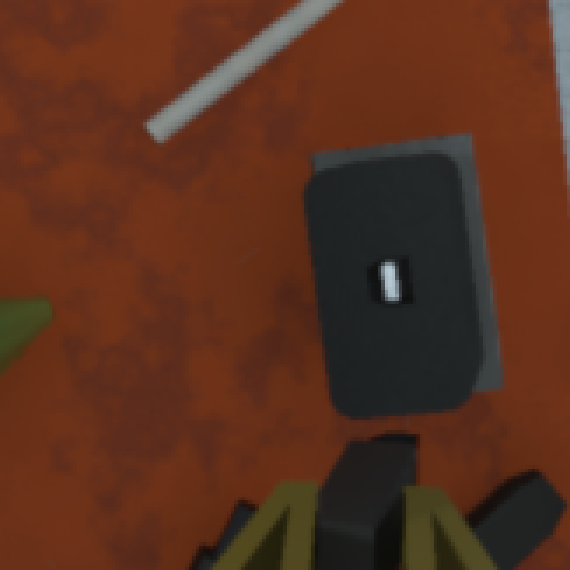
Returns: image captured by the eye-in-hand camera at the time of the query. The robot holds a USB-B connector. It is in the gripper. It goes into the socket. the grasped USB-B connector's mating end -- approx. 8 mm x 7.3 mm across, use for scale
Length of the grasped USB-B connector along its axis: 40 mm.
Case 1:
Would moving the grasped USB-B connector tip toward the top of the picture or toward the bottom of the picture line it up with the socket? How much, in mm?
19.0 mm up

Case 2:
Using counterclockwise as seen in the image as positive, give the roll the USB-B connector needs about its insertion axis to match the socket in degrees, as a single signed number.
10.1

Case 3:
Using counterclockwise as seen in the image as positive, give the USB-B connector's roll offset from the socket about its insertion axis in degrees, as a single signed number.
-10.1

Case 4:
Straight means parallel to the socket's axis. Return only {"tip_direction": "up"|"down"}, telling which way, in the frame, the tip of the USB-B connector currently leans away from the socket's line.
{"tip_direction": "up"}

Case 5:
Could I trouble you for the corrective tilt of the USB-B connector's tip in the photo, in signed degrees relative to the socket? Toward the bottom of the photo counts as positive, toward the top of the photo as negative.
+3.1°

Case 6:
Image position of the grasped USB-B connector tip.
[393, 458]

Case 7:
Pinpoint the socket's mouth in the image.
[389, 282]

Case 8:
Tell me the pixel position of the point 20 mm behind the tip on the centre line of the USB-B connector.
[372, 503]

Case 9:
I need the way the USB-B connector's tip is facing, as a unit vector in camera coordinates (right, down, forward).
[0.20, -0.06, 0.98]

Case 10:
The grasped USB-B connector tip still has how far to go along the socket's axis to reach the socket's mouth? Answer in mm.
Unclear when looking along the axis: roughly 35 to 62 mm. A side view would help.

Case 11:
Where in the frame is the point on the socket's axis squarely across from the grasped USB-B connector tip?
[343, 327]

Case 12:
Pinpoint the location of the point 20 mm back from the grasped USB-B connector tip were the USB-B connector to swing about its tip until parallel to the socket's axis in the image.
[374, 495]

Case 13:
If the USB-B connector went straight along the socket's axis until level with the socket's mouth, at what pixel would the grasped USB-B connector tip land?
[430, 387]

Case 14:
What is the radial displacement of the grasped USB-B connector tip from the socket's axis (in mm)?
20.4
